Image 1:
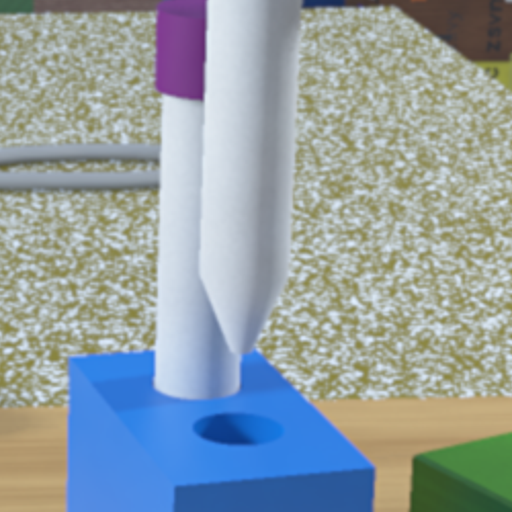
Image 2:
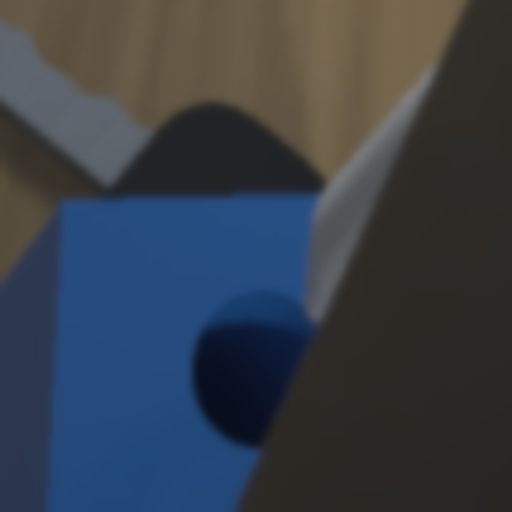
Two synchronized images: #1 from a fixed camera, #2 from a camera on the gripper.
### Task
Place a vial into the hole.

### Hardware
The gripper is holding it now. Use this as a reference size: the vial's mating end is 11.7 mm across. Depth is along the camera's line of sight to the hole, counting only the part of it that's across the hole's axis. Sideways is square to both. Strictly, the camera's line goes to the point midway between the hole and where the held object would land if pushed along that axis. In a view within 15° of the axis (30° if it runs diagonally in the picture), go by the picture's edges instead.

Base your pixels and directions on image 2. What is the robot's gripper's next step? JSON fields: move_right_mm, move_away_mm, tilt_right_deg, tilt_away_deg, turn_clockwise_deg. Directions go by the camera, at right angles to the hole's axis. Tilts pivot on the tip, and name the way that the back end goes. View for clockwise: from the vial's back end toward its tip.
{"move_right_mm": 0.0, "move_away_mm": 0.0, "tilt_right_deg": 0, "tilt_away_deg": 0, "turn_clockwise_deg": 0}
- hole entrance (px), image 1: (238, 428)
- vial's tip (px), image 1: (241, 350)
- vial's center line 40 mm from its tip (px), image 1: (253, 51)
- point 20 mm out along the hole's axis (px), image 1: (243, 285)
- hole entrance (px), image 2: (262, 366)
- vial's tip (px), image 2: (321, 302)
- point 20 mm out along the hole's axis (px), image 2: (372, 247)
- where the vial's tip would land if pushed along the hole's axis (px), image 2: (261, 366)
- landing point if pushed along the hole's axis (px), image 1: (238, 429)

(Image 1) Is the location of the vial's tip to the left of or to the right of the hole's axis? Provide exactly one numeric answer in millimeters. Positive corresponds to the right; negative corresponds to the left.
0.0
